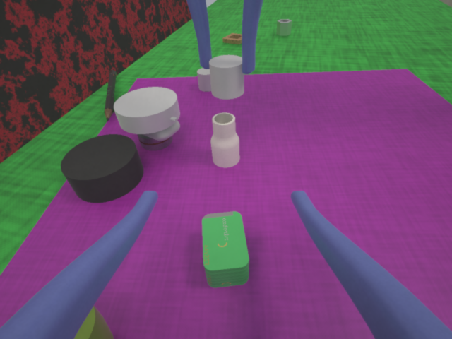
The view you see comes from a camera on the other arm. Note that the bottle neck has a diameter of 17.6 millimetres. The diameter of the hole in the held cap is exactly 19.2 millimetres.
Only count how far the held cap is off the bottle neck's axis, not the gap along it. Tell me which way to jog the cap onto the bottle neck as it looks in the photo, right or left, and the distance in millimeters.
Left, 4.2 millimeters

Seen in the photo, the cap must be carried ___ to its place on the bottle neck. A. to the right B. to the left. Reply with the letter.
B

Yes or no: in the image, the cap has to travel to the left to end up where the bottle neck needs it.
Yes
